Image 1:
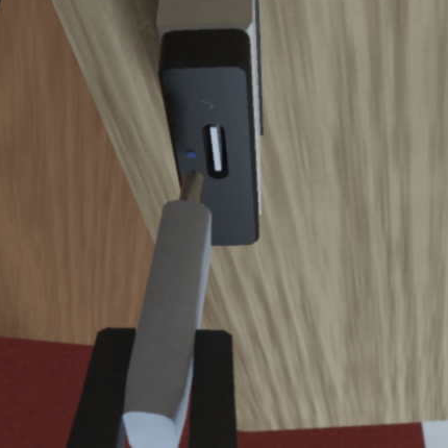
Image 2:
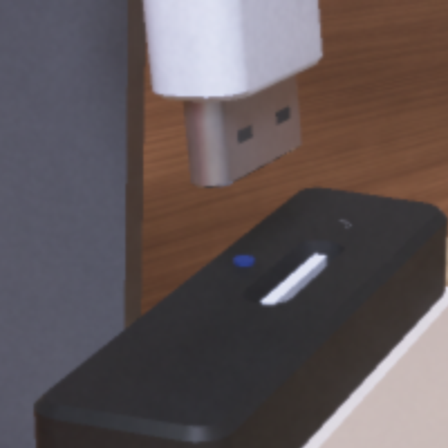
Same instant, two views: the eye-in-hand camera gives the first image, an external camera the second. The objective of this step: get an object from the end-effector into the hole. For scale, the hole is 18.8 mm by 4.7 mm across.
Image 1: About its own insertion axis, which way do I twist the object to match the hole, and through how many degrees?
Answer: Counterclockwise, through 4.5 degrees.
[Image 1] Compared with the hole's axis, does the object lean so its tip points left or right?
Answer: right
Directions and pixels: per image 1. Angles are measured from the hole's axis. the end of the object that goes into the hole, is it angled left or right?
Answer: right
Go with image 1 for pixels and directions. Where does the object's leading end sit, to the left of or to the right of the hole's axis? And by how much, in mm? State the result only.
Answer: 4.0 mm left
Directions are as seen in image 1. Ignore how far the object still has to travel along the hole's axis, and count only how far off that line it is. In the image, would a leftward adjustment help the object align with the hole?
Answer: No
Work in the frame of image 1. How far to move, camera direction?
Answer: 1.6 mm toward the camera.
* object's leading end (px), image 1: (194, 197)
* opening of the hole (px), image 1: (215, 152)
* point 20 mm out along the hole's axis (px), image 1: (213, 235)
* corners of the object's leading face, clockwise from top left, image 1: (183, 168), (203, 171), (204, 222), (185, 220)
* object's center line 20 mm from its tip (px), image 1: (178, 283)
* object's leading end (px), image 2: (248, 164)
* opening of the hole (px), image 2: (294, 270)
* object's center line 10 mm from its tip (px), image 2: (238, 57)
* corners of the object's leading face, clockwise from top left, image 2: (184, 186), (270, 141), (308, 143), (224, 189)
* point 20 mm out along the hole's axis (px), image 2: (295, 64)
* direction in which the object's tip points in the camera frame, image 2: [0.02, 0.92, 0.40]
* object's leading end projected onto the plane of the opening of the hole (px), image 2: (248, 268)
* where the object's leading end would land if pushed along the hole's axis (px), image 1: (196, 156)
